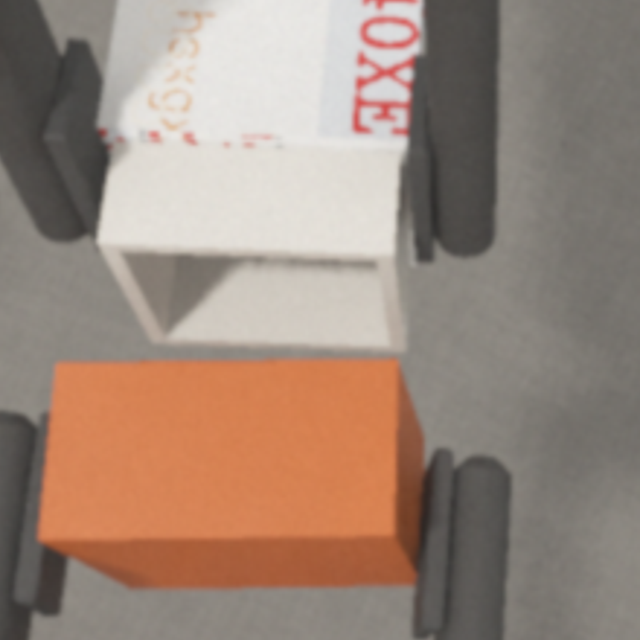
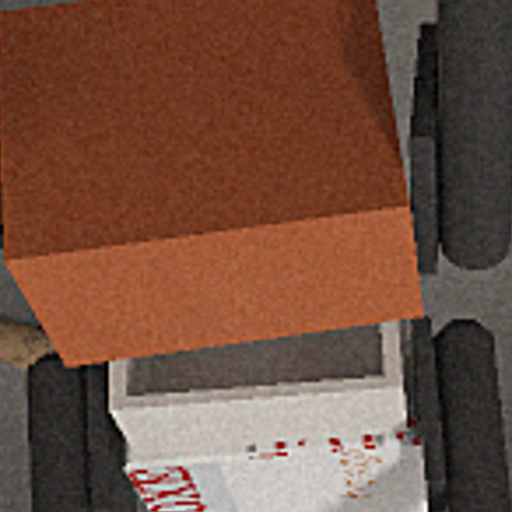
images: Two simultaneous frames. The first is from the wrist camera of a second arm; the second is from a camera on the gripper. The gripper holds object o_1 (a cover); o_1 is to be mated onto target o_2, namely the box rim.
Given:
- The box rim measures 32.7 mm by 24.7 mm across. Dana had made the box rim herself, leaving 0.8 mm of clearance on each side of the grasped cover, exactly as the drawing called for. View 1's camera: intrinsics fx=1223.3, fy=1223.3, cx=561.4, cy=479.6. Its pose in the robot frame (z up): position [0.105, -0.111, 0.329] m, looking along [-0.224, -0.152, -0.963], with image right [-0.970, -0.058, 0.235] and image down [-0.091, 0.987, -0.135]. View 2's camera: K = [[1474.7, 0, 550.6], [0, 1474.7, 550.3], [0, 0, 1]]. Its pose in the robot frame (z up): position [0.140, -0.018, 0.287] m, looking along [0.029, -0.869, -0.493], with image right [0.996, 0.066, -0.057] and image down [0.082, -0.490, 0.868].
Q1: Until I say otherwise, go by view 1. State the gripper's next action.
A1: Tilt the cover's rear end 3 degrees left and 4 degrees towards the camera, pivoting on its leading end. Turn it 3 degrees clockwise, as seen from its rear end. Shift the cover 2.3 mm towards the camera. Then push it straight on.
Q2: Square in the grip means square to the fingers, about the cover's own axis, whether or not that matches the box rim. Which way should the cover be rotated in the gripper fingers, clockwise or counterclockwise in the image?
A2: Clockwise
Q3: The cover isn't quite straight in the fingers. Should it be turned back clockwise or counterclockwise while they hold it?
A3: It should be turned back clockwise, 12 degrees.
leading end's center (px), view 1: (258, 402)
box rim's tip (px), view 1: (264, 302)
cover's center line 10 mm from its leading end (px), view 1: (254, 483)
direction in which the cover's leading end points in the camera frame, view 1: [-0.01, -0.96, 0.27]
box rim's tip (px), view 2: (252, 299)
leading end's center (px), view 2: (234, 227)
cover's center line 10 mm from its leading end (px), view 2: (216, 169)
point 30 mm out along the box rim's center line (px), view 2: (207, 154)
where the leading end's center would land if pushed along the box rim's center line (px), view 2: (250, 281)
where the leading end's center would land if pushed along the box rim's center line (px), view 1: (268, 311)
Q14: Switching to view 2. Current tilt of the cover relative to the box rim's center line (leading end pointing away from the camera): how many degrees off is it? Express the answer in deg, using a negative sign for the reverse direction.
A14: -5
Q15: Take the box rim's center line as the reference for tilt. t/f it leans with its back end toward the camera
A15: false
